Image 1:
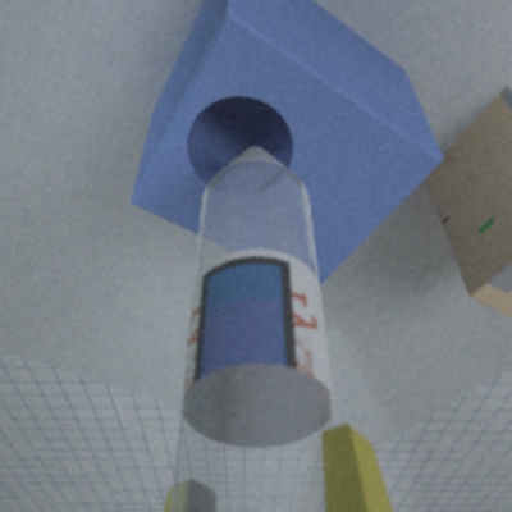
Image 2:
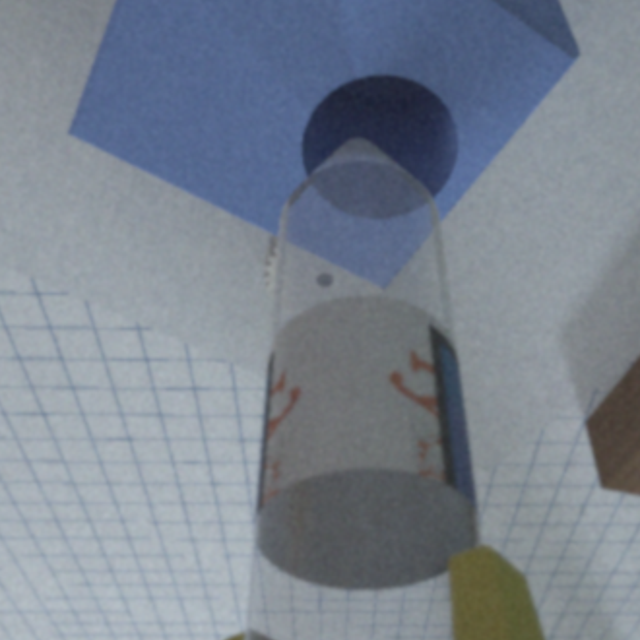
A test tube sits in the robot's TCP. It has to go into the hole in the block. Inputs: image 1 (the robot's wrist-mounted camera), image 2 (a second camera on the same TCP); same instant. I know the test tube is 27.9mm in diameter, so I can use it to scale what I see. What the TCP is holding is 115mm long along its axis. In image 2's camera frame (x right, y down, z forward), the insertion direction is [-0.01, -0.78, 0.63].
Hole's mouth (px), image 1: x=240, y=150
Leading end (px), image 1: x=255, y=158
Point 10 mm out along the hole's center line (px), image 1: x=239, y=169
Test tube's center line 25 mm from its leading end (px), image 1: x=255, y=210
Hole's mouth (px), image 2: x=379, y=152
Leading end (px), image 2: x=357, y=154
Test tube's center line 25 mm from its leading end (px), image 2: x=359, y=234
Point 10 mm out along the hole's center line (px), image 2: x=381, y=181
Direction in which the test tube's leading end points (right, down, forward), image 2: [-0.01, -0.78, 0.63]
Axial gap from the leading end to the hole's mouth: 2.5 mm
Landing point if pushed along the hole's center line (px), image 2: x=357, y=147
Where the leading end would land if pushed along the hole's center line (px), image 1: x=255, y=153
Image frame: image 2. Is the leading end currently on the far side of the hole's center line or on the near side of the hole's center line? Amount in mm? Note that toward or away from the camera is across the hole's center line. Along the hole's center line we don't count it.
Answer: 1.3 mm to the near side
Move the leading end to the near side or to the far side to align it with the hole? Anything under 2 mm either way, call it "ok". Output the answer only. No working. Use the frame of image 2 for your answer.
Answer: ok
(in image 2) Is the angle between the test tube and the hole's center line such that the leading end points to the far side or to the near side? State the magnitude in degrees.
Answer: 0°
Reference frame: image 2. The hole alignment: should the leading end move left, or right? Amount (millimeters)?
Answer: 4.3 mm right
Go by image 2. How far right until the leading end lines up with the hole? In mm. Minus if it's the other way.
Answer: +4.3
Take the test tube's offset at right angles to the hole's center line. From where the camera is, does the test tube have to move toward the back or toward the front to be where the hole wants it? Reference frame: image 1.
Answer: front
